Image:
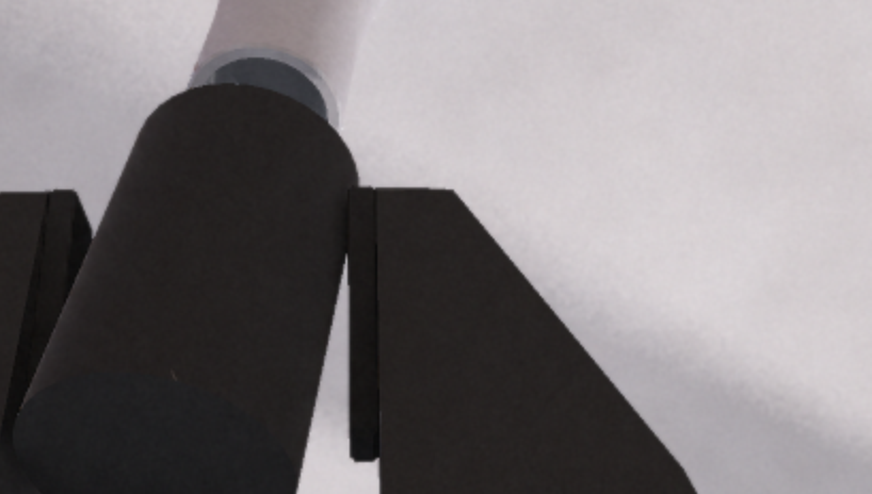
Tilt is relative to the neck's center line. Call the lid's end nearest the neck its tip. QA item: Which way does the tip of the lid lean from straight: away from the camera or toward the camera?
The tip leans 4° toward the camera.

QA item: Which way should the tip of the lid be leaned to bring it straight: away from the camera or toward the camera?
The tip should be leaned 4° away from the camera.

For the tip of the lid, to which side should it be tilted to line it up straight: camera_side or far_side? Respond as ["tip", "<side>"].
["tip", "far_side"]

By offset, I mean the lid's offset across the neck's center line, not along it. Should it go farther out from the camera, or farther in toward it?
Farther in toward the camera, 0.9 mm.

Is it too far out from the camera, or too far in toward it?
Too far out from the camera, 0.9 mm.

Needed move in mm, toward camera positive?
0.9 mm
